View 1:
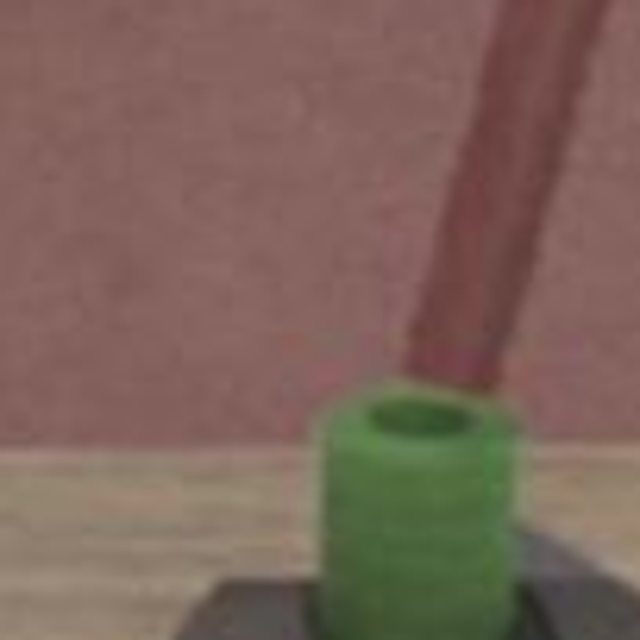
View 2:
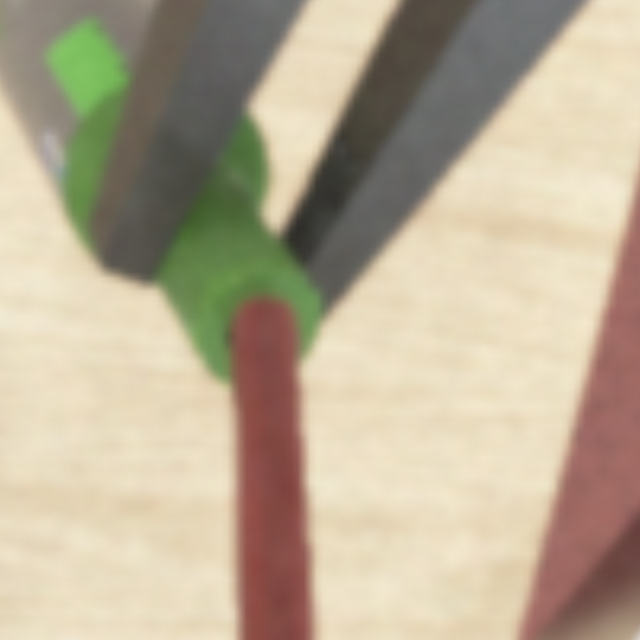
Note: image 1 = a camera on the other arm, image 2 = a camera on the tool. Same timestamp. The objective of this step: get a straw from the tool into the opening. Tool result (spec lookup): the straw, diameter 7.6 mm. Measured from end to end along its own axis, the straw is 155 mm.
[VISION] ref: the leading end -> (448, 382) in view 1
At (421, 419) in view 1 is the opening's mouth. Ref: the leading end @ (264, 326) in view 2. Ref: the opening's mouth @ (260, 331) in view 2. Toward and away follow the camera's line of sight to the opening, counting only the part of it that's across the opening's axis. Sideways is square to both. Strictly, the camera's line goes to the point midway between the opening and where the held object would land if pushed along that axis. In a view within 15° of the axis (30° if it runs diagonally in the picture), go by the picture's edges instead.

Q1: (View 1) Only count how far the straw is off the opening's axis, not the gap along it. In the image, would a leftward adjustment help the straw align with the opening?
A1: Yes
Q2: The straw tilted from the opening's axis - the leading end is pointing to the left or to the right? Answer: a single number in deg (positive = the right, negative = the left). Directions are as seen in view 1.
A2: -14
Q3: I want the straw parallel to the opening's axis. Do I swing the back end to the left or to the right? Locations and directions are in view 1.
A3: Left
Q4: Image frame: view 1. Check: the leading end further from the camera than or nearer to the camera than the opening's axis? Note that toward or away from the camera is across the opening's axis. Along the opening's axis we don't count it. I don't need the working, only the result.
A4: Nearer
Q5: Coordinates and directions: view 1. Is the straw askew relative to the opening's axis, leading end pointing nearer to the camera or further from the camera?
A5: Nearer
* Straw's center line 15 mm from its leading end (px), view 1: (505, 180)
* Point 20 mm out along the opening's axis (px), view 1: (428, 153)
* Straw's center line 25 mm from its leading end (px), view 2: (269, 452)
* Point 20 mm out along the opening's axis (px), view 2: (315, 421)
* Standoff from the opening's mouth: 3.7 mm
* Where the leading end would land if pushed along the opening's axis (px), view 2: (254, 310)
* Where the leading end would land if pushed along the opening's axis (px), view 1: (446, 430)
